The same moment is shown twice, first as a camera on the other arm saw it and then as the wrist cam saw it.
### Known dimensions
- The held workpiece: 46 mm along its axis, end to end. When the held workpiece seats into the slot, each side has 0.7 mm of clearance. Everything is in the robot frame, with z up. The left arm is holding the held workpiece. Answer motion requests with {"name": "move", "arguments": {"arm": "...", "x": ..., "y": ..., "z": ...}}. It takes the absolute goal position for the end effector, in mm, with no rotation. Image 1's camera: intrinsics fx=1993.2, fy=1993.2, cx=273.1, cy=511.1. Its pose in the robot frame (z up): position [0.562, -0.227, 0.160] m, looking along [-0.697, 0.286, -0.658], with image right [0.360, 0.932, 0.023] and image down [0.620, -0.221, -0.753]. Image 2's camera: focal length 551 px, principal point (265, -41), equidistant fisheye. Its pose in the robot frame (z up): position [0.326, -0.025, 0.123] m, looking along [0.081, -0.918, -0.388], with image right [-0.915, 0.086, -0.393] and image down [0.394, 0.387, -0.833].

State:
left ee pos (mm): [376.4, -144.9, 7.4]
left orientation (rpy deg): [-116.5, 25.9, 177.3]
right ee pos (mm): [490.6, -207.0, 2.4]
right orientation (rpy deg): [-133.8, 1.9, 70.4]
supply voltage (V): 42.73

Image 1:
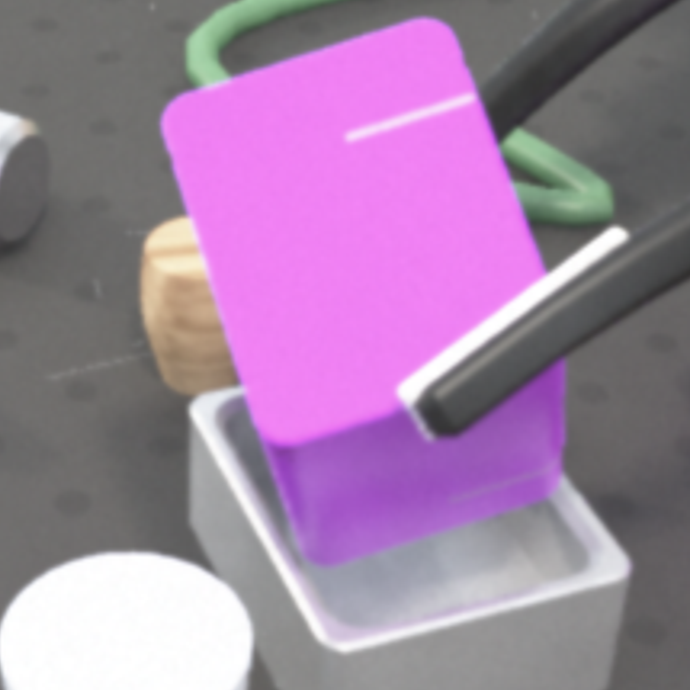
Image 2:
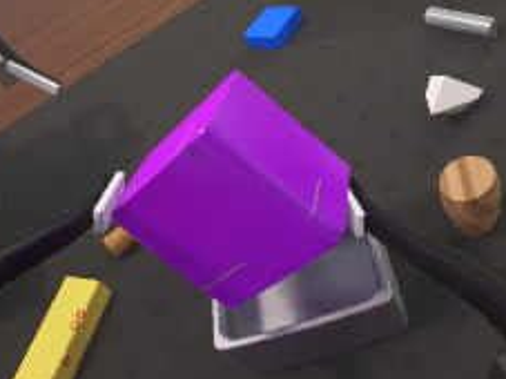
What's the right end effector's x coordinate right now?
490.6

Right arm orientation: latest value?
[-133.8, 1.9, 70.4]

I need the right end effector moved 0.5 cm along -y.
{"name": "move", "arguments": {"arm": "right", "x": 490.6, "y": -212.0, "z": 2.4}}
